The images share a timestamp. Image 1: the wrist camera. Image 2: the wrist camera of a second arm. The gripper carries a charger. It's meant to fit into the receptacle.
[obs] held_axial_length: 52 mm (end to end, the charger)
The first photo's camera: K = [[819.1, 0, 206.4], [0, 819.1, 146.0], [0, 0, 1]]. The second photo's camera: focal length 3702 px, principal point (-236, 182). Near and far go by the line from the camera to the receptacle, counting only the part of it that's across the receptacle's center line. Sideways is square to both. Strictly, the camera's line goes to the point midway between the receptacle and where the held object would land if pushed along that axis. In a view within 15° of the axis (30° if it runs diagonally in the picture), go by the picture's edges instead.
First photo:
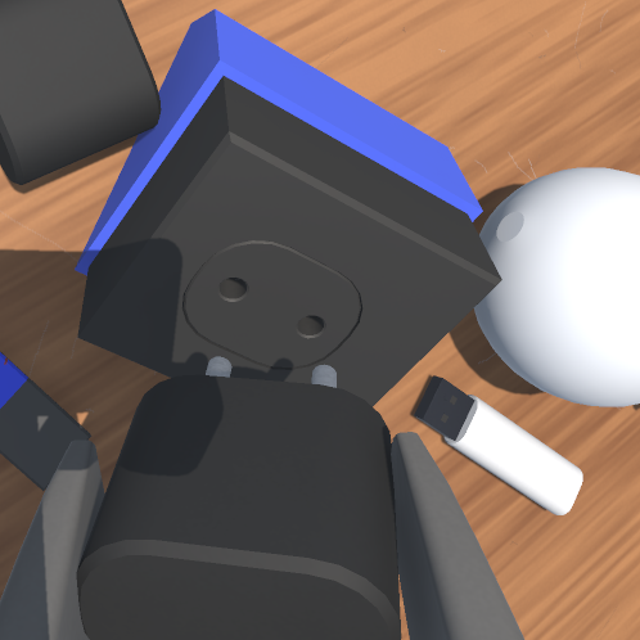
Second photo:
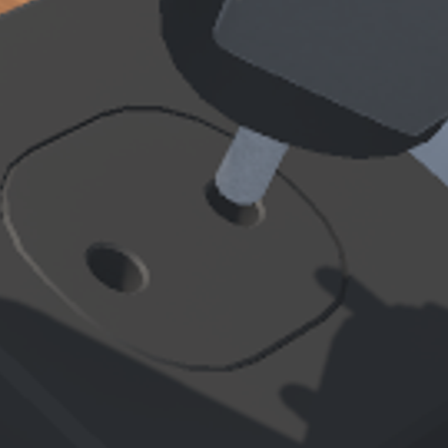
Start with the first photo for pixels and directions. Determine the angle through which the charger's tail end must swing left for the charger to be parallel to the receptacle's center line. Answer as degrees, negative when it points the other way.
-10
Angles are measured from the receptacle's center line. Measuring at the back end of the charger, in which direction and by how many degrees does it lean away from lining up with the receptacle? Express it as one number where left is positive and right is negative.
+10°
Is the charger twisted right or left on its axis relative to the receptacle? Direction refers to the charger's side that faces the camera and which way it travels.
Left
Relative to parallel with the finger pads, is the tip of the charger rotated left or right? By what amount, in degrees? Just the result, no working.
Right, 9 deg
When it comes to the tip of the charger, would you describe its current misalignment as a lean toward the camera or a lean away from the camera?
Away
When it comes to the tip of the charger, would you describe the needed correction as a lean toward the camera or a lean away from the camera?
Toward
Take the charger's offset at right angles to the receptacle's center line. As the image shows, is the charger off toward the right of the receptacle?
No
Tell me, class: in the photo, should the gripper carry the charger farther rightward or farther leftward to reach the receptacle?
It should carry it farther rightward.
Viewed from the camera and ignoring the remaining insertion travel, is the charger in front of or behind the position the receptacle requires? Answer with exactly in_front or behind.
in_front
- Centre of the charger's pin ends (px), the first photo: (271, 368)
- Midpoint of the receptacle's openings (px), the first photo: (272, 308)
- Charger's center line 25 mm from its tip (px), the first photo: (256, 471)
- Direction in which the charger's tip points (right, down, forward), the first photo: [0.17, -0.39, 0.91]
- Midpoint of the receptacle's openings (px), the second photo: (177, 234)
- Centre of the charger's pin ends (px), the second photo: (250, 106)
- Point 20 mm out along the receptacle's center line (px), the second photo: (276, 77)
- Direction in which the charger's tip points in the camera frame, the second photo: [-0.21, 0.60, 0.77]
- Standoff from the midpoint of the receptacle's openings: 17.4 mm
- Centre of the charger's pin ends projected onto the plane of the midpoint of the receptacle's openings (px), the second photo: (164, 242)
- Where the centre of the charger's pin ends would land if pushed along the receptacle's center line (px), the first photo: (263, 304)
